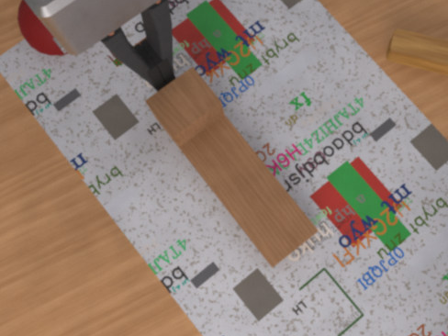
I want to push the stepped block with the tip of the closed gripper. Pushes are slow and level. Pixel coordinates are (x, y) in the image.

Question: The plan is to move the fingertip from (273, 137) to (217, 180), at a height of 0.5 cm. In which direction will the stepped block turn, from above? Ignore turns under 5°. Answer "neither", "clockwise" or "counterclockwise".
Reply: clockwise
